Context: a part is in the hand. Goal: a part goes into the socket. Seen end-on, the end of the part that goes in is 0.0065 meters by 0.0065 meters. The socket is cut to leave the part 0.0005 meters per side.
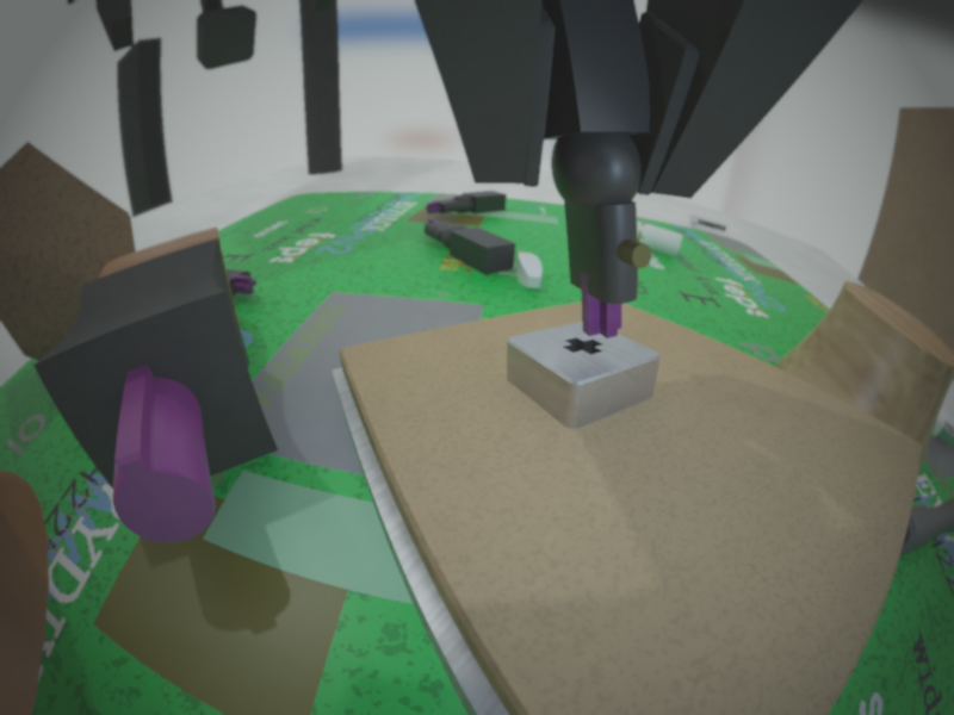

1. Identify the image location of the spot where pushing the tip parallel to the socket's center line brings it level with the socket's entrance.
(599, 354)
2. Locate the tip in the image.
(602, 330)
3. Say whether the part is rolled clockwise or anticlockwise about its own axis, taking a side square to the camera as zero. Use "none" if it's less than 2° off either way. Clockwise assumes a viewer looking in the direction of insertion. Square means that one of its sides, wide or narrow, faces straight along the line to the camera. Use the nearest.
anticlockwise
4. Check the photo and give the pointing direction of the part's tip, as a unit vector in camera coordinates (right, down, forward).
[0.14, 0.87, 0.46]
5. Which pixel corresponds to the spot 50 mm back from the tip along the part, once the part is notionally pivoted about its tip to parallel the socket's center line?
(605, 28)
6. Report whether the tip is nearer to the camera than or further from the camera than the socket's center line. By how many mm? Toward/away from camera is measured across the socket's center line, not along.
nearer, 3.2 mm
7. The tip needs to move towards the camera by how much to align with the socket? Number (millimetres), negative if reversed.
-3.2
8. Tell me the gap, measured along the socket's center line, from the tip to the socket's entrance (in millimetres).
4.4 mm
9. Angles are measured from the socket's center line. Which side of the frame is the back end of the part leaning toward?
Left
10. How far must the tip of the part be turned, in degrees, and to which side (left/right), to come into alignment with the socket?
5 degrees, left
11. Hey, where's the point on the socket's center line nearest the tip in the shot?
(585, 322)
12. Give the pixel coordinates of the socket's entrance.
(583, 345)
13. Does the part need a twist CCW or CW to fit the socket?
It needs a 13° twist CCW.
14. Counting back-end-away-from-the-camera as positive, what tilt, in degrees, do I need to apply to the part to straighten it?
5 degrees
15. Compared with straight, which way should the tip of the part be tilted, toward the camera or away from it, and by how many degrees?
Toward the camera, 5°
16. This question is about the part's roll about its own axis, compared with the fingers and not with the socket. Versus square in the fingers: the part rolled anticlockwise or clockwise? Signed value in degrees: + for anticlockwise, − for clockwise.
+15
